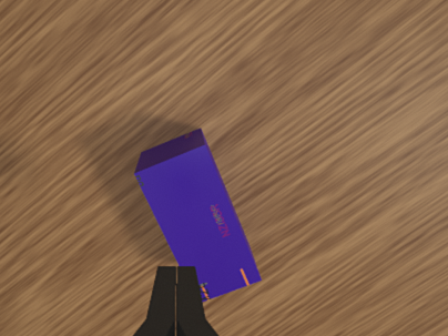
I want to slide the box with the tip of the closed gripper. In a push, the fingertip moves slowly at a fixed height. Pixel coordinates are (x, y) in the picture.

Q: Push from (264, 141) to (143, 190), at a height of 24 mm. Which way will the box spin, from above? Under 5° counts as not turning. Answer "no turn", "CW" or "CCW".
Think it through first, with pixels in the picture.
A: In the picture, it goes mostly left.
The center of mass is at (199, 214).
The push's line passes above the center of mass.
Pushing left, above the center of mass, turns it counterclockwise.
Answer: CCW
